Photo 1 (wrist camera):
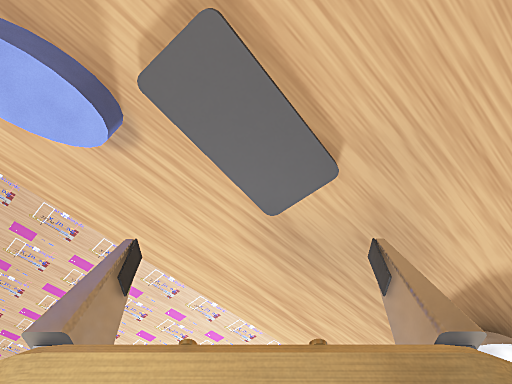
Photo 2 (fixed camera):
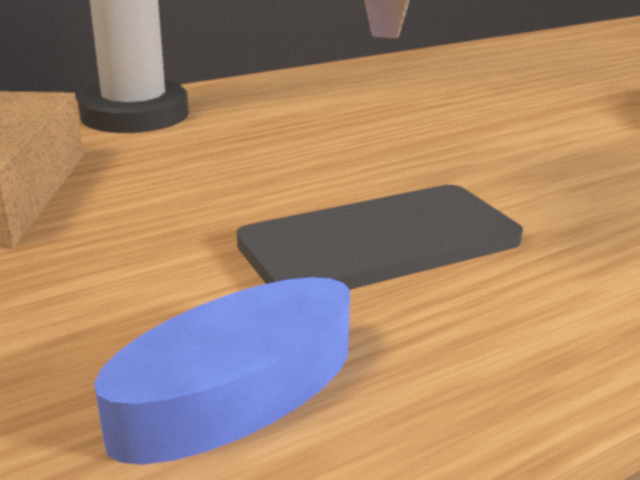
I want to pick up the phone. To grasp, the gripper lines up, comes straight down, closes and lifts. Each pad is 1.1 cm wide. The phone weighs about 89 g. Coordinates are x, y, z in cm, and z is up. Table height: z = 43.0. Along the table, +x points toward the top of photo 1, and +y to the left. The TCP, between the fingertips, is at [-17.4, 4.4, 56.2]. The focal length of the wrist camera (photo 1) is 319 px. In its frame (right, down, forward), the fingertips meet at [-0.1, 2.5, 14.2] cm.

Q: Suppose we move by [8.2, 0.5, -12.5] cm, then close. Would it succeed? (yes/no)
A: no
